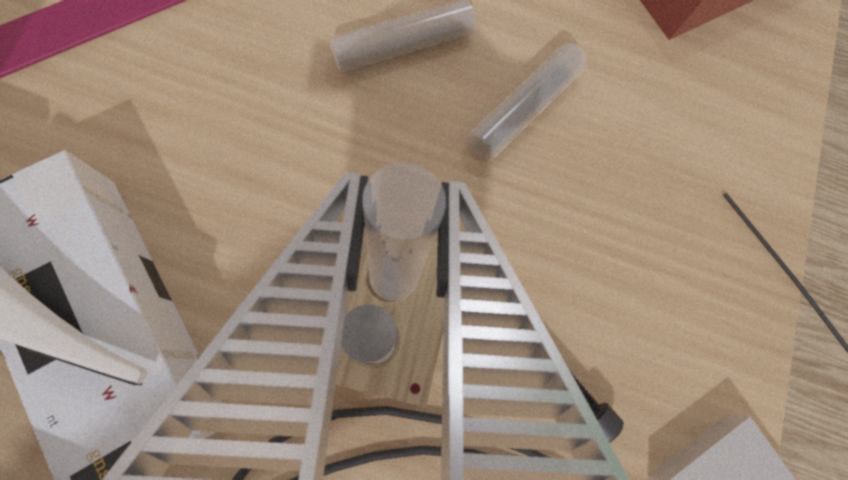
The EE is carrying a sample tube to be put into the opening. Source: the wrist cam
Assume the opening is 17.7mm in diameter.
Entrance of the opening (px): (389, 279)
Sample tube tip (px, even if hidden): (394, 277)
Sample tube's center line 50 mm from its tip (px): (400, 233)
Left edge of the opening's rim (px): (366, 278)
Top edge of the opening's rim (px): (389, 256)
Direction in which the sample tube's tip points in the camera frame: [-0.09, 0.29, 0.95]
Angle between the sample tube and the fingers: 73°
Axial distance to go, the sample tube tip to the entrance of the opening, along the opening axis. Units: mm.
Unclear when looking along the axis: roughly 2 to 22 mm. A look from the side would help.
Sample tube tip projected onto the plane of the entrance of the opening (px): (393, 285)
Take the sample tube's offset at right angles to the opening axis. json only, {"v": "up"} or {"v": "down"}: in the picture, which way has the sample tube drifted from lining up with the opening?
{"v": "down"}
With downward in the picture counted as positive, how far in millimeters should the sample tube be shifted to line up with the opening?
-2.7 mm
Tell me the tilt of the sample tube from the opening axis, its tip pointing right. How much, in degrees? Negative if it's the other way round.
-1
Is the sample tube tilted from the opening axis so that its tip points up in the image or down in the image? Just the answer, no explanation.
Down
